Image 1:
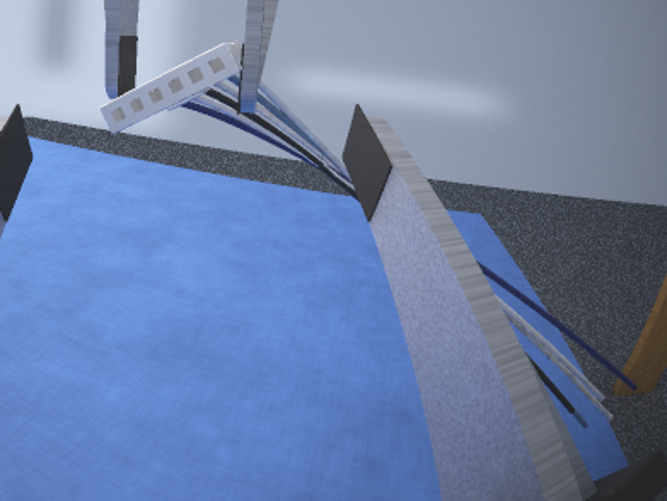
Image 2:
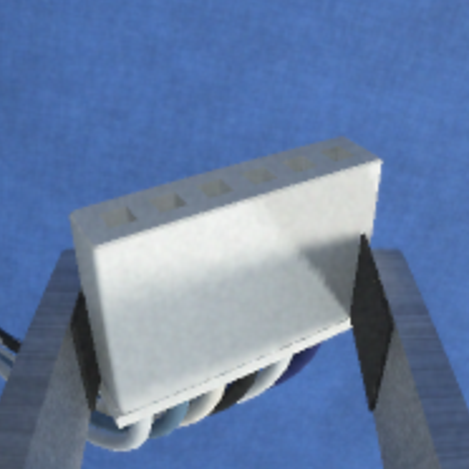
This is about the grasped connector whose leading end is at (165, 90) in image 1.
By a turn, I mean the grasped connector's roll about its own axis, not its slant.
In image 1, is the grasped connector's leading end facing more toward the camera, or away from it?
Toward
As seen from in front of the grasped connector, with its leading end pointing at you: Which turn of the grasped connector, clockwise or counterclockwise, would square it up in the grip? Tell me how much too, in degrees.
31° clockwise
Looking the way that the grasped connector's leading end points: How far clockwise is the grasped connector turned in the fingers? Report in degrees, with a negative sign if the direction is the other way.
31
